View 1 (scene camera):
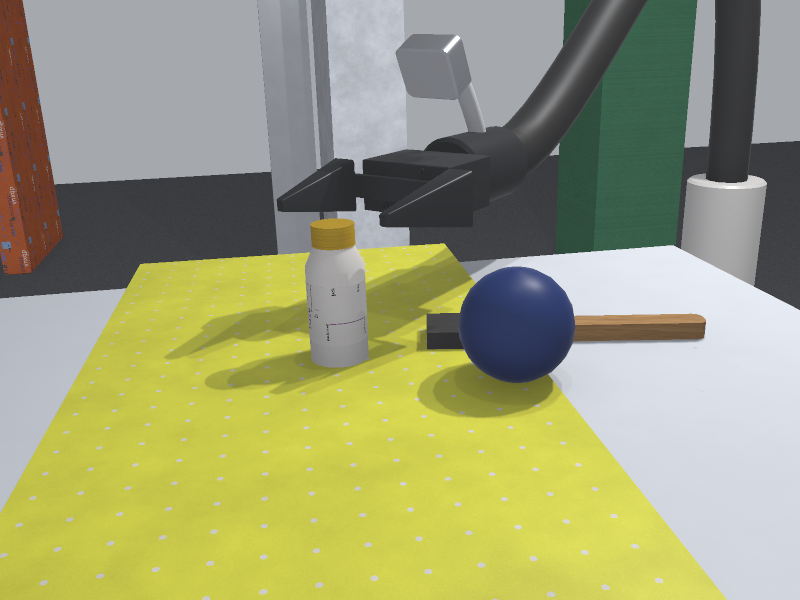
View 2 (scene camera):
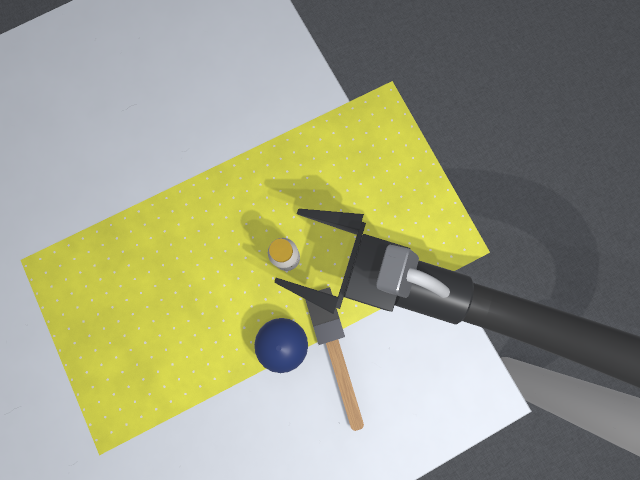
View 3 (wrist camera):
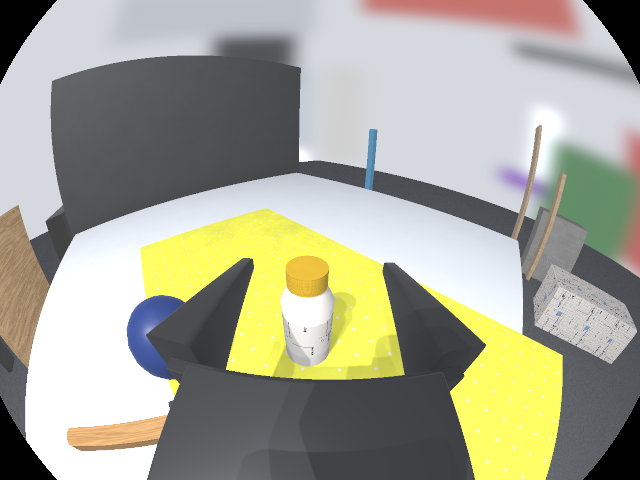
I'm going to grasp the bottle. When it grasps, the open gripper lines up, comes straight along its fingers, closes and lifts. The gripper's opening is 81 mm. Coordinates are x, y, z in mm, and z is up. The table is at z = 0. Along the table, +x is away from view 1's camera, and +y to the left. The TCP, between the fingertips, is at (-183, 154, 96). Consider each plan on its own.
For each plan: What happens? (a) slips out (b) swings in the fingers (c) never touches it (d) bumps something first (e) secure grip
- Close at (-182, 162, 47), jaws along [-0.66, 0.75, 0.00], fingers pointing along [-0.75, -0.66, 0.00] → a
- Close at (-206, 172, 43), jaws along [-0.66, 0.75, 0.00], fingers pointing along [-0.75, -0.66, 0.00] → d
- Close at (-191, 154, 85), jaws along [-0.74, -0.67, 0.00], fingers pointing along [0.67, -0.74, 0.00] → e
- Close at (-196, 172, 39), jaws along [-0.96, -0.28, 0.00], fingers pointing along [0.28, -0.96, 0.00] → c
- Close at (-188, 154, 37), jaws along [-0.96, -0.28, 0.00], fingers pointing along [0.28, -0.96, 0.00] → e
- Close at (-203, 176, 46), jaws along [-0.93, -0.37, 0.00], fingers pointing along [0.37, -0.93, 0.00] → c
